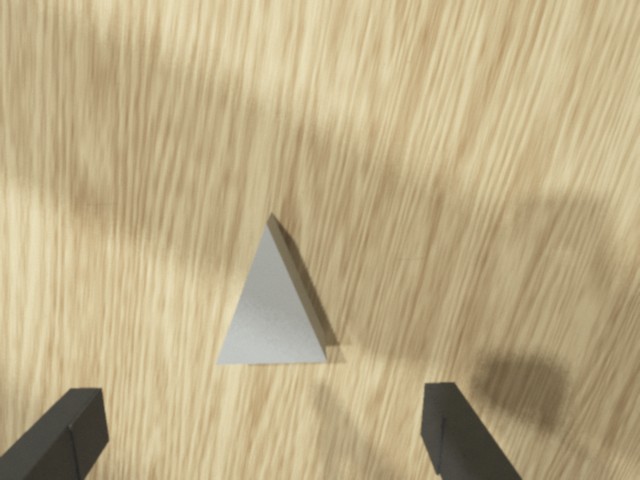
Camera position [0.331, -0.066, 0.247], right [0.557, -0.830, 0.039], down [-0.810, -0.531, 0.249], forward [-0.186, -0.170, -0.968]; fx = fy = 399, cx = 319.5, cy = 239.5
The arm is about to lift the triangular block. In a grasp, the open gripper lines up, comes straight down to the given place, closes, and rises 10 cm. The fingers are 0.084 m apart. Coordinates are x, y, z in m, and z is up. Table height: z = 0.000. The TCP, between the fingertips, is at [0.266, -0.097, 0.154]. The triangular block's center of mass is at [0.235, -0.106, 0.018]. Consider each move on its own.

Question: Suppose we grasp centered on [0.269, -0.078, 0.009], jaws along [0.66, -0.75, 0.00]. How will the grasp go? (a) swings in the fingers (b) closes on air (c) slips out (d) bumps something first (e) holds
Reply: e

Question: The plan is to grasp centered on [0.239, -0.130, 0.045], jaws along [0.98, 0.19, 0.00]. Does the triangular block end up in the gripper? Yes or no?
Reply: No

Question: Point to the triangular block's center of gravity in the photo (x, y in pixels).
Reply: [272, 306]

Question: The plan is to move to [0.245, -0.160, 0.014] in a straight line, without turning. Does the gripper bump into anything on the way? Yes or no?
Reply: Yes

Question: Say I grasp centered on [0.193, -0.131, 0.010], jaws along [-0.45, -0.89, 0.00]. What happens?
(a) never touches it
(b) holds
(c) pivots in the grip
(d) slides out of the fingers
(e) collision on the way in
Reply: e

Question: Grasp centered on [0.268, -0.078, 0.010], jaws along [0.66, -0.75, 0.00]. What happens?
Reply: It's held firmly, and lifts cleanly.
